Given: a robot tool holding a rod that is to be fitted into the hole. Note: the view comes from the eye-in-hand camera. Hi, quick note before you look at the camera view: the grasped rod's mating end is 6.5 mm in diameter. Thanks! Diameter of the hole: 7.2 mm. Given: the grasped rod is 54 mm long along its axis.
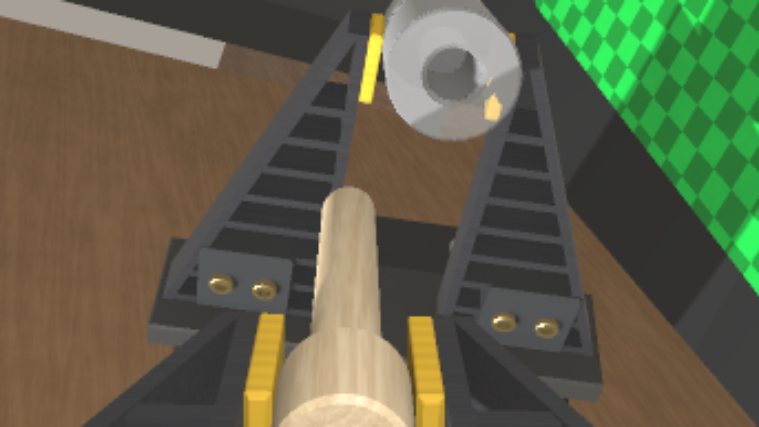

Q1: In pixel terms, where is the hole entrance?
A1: (454, 75)
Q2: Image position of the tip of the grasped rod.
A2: (348, 212)
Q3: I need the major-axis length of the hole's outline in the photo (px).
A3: 54 px
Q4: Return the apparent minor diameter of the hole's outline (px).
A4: 53 px
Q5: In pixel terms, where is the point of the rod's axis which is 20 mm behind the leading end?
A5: (347, 278)
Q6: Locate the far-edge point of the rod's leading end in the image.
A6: (353, 237)
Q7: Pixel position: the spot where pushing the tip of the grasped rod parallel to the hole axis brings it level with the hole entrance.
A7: (349, 182)
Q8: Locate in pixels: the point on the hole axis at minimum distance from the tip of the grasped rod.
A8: (463, 95)
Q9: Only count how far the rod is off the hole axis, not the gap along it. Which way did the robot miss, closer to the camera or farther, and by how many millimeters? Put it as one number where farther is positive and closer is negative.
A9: +12.1 mm
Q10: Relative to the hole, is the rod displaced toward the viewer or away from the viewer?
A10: Away from the viewer
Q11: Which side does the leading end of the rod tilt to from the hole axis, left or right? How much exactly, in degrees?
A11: 0.0°
